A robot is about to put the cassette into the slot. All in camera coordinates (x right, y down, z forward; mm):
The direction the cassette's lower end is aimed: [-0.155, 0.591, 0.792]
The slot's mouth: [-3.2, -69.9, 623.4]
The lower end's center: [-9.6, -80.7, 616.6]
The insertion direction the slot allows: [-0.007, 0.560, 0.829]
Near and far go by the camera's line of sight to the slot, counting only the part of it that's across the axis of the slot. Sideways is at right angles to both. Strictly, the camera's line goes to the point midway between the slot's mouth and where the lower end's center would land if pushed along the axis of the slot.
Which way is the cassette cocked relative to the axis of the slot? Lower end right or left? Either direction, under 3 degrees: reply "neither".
Left
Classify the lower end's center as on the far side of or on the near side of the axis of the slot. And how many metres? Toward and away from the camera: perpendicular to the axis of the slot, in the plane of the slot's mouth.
Far side, 0.005 m
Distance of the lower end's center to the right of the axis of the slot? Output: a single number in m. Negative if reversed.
-0.006
